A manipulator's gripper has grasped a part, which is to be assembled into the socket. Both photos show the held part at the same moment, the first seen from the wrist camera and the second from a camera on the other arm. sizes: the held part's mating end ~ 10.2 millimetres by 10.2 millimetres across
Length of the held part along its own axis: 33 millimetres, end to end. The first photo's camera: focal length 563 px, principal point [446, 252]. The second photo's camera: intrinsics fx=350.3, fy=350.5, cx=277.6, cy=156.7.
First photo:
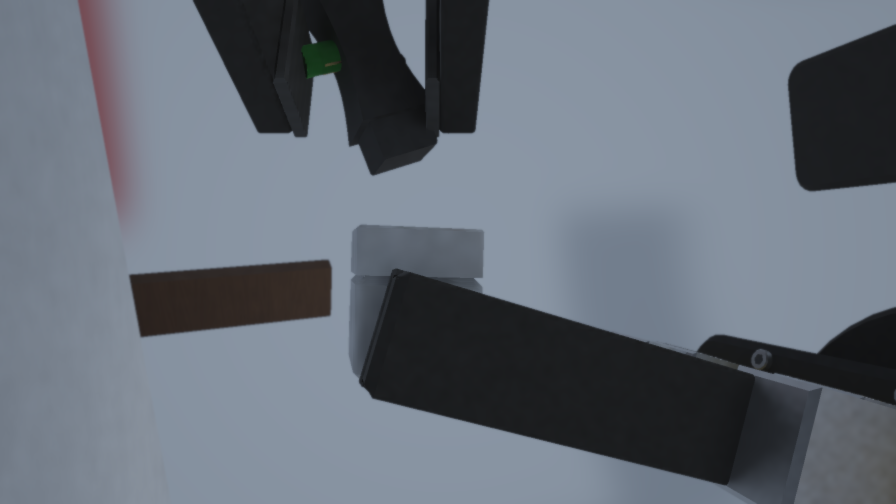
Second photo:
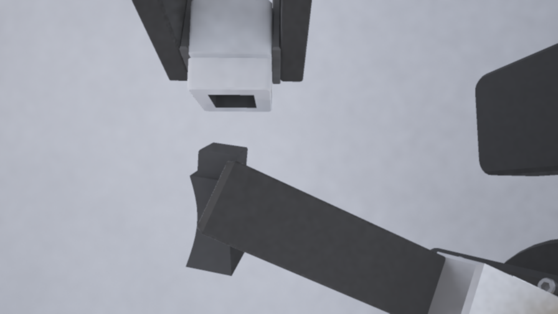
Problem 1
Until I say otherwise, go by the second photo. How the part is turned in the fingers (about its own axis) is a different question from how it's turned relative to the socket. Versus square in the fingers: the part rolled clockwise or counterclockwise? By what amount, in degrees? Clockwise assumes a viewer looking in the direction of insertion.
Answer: 20° counterclockwise
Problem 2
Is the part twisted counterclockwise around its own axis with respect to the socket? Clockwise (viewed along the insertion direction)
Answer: Yes
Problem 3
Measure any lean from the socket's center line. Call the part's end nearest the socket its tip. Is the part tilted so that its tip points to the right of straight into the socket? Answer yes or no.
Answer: yes
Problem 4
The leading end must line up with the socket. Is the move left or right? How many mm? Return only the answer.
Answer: 2.1 mm right
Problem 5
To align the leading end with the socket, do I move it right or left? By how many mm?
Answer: 2.1 mm right
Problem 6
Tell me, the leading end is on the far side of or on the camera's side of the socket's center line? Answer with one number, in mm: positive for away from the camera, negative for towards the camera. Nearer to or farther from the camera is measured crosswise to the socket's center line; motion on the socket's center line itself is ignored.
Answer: 2.0
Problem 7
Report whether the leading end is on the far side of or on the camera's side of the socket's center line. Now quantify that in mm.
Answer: 2.0 mm to the far side
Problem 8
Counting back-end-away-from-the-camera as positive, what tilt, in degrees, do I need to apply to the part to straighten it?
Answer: -23 degrees
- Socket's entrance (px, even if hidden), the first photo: [413, 229]
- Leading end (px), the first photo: [404, 160]
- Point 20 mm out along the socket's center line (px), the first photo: [417, 113]
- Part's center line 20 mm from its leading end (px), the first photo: [362, 54]
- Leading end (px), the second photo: [224, 148]
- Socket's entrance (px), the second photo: [233, 101]
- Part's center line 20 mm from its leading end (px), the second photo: [219, 218]
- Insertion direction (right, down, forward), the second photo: [0.01, -0.99, 0.14]
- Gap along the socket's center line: 12.2 mm
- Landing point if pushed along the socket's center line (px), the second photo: [225, 103]
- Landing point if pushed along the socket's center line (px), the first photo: [402, 229]
